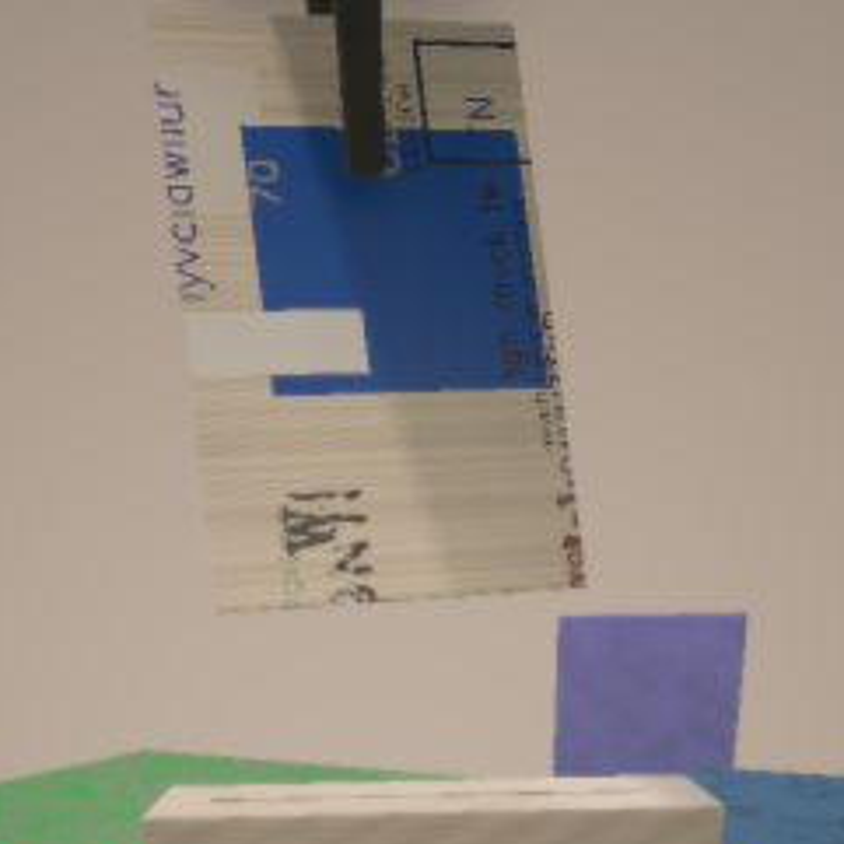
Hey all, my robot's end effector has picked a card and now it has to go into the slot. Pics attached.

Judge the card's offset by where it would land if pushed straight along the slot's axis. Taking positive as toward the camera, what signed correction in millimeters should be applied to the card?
+24 mm
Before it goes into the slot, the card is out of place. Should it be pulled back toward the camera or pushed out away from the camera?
Pulled back
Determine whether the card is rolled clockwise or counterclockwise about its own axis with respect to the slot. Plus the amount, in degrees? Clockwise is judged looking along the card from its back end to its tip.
11.3 degrees counterclockwise
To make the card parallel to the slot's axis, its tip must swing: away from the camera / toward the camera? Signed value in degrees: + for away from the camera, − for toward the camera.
+19.6
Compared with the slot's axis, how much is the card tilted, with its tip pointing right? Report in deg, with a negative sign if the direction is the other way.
+6.4
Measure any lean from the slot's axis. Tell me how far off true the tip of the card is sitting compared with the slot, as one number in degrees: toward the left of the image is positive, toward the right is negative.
-6.4°
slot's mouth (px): x=428, y=795
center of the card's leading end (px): x=408, y=599
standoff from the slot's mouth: 0.022 m
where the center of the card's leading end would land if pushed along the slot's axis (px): x=410, y=753
